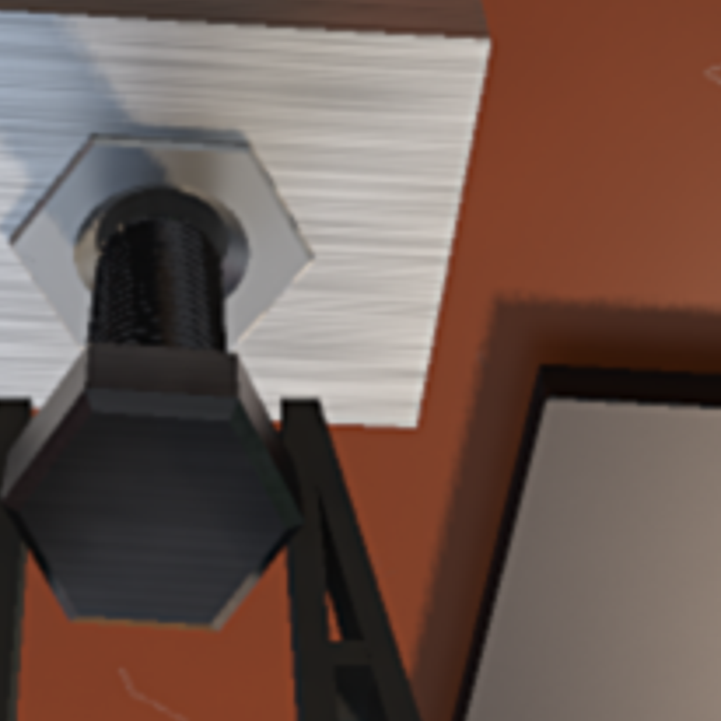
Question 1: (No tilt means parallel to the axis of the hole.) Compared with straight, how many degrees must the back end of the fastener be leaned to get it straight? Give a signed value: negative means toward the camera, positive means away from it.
+16.5°
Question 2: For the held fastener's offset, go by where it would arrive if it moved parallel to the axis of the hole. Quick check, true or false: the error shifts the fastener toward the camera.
False
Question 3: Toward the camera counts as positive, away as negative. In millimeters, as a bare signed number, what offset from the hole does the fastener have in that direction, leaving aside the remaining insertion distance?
-0.8
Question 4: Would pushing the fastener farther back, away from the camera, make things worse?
Yes
